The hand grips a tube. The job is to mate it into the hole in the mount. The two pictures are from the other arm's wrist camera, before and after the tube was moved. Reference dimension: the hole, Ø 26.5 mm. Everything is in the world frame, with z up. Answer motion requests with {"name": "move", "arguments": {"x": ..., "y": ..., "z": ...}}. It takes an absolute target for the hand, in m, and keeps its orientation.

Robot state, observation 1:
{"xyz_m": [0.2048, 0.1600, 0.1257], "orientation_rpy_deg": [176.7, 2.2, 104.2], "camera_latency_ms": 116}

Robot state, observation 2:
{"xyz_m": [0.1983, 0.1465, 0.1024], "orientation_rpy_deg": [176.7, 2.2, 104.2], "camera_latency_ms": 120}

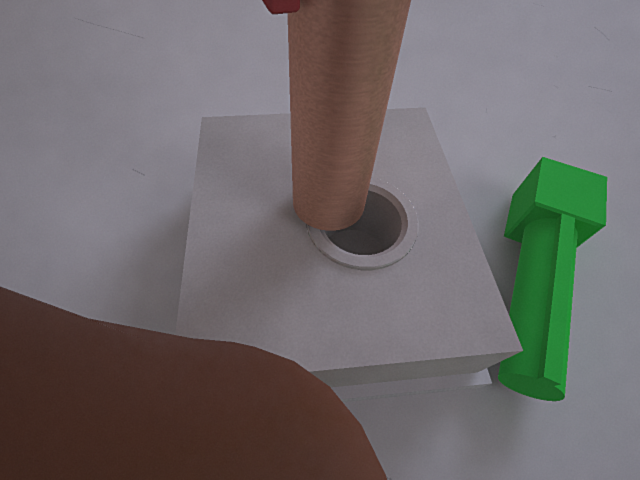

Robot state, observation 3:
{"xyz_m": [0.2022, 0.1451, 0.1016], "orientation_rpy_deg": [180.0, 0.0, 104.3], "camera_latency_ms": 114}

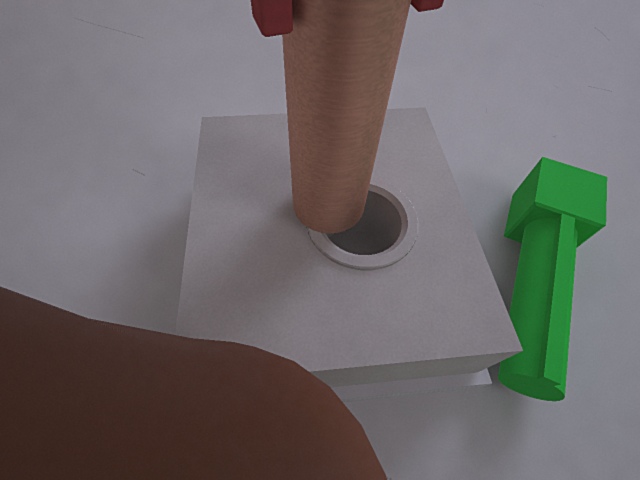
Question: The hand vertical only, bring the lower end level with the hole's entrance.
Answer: {"name": "move", "arguments": {"x": 0.2022, "y": 0.1451, "z": 0.1015}}
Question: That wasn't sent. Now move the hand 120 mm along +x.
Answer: {"name": "move", "arguments": {"x": 0.3222, "y": 0.1451, "z": 0.1016}}
